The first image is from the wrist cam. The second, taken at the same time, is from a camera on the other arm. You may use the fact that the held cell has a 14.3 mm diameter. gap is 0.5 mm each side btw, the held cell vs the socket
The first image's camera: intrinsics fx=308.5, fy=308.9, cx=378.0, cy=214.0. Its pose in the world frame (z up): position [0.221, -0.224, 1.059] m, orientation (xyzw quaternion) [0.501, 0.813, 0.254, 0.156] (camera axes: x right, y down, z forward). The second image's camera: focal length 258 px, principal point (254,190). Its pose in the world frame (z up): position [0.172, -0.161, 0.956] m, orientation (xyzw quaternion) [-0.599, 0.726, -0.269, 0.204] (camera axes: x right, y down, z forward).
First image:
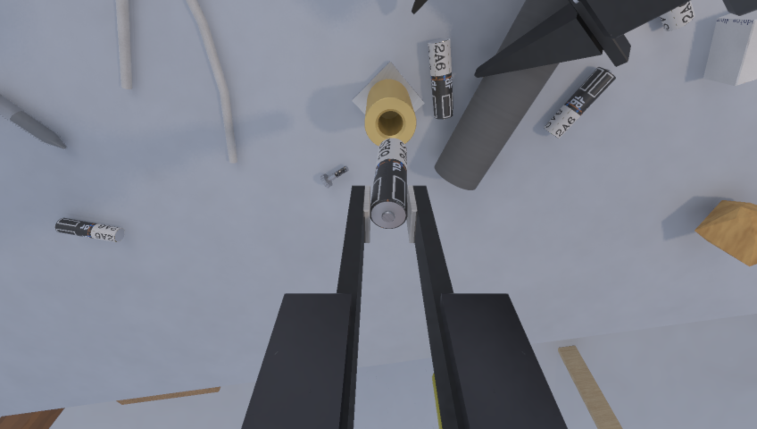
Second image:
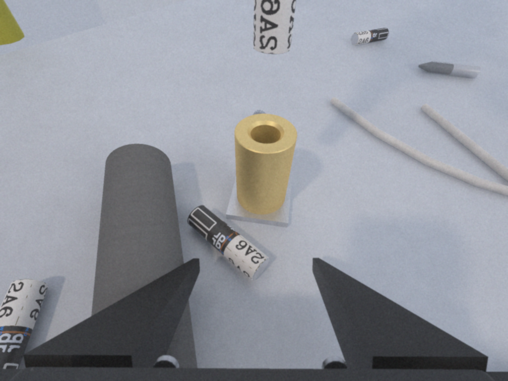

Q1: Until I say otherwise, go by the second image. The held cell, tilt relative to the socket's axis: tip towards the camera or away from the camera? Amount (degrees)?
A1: 6° towards
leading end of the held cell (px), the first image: (392,150)
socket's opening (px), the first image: (390,124)
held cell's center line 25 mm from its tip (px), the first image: (390,178)
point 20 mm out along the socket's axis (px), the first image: (391,136)
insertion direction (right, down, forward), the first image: [0.00, -0.57, 0.82]
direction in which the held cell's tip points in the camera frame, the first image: [0.07, -0.64, 0.77]
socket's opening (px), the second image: (265,131)
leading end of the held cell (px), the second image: (271,48)
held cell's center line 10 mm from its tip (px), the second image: (273,17)
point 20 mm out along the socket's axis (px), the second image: (268,94)
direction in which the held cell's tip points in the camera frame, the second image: [-0.02, 0.72, 0.70]
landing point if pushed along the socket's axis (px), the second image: (265,130)
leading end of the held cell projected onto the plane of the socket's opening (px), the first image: (390,125)
